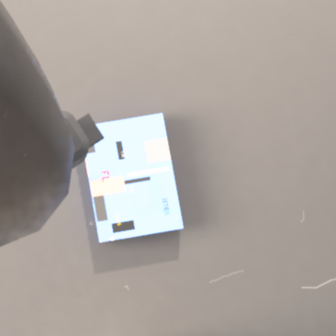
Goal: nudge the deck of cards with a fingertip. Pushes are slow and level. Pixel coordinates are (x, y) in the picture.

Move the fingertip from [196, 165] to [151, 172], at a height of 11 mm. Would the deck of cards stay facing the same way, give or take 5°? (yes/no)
yes
